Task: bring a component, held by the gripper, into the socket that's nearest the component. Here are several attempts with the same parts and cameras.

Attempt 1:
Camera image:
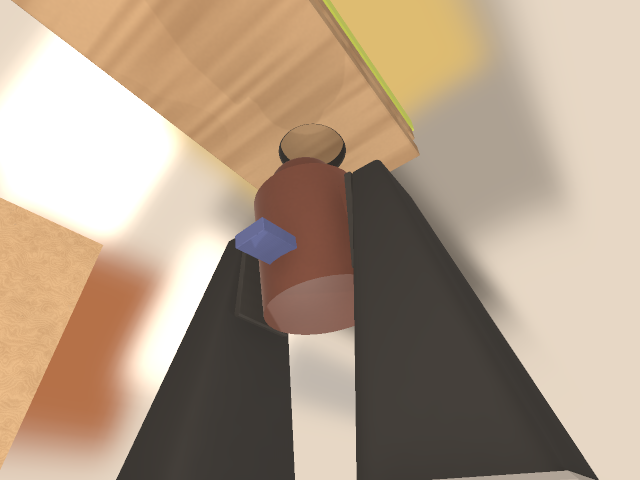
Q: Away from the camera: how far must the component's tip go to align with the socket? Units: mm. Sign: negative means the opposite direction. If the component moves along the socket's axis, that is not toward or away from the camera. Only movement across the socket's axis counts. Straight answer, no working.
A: 0.7
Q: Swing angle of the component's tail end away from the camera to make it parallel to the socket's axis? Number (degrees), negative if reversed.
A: -2

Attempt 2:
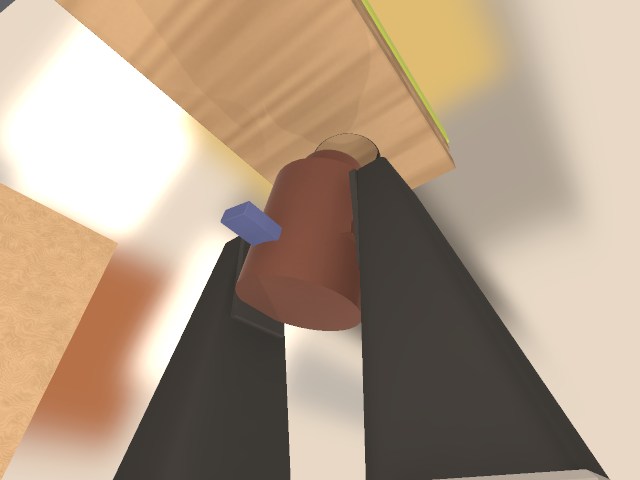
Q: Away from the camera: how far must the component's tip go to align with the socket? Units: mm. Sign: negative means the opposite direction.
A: 4.0
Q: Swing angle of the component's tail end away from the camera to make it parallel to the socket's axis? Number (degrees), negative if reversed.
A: -5

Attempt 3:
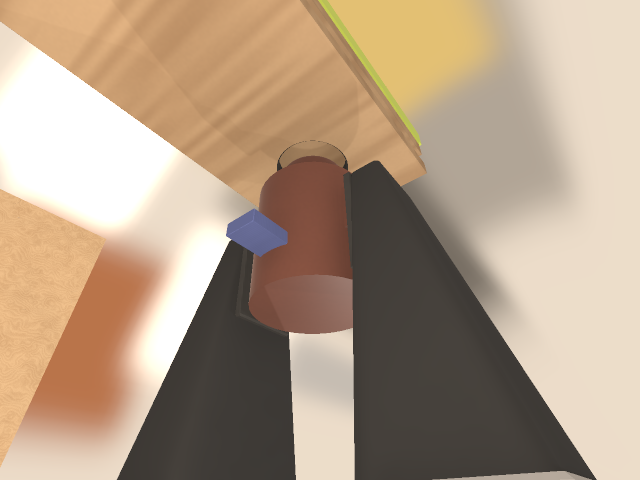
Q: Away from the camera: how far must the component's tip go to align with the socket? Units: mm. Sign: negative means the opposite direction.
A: 0.0
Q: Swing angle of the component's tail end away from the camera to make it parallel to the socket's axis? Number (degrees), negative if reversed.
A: 0

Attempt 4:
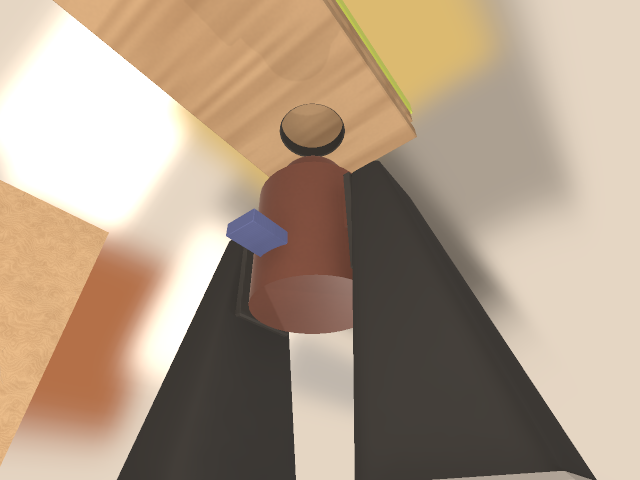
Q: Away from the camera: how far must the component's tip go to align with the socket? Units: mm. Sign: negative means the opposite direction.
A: 0.0
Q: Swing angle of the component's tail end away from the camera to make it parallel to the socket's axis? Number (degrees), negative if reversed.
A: 0

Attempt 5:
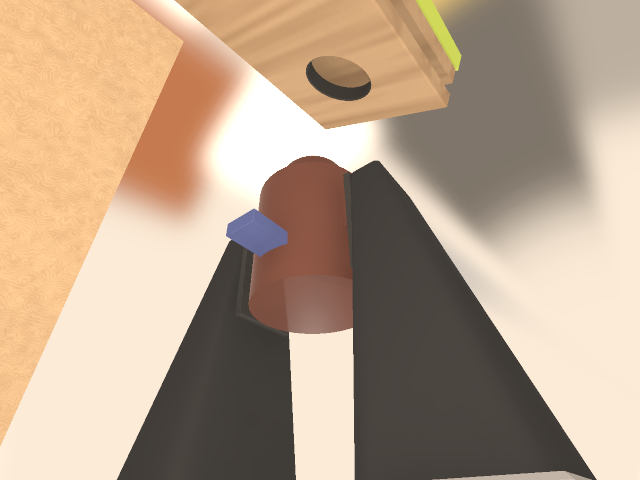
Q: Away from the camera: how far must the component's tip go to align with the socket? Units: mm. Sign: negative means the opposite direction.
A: 1.7
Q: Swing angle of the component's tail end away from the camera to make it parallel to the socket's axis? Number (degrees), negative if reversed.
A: 28

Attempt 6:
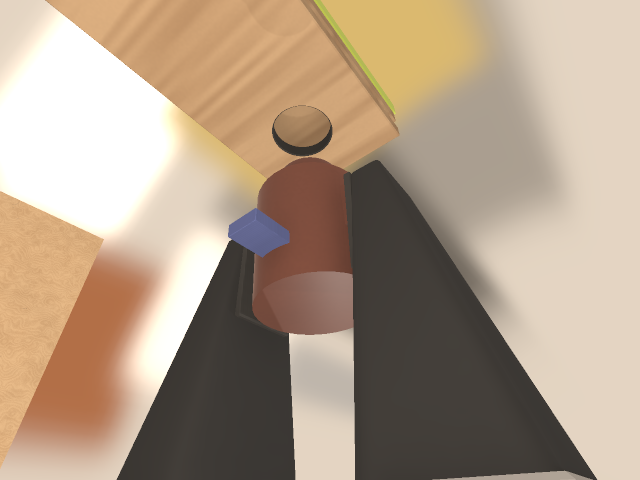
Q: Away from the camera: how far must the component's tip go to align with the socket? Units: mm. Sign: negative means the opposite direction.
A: 3.8
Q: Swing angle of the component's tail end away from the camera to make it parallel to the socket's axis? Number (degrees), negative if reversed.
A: 1

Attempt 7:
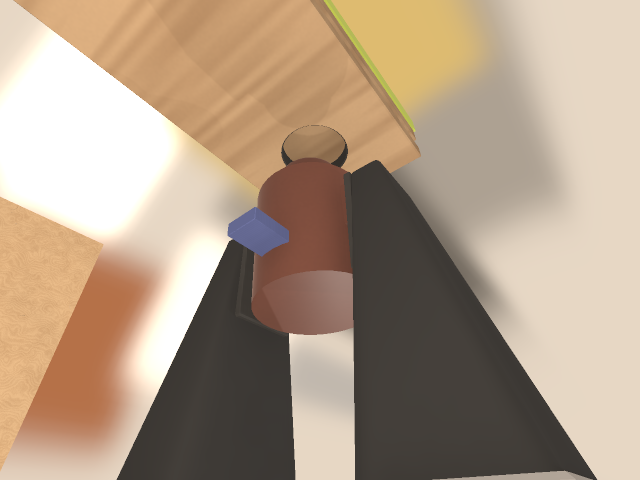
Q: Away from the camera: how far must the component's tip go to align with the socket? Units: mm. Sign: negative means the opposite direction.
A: 1.0
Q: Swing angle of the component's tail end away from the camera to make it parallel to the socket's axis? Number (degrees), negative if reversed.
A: 1
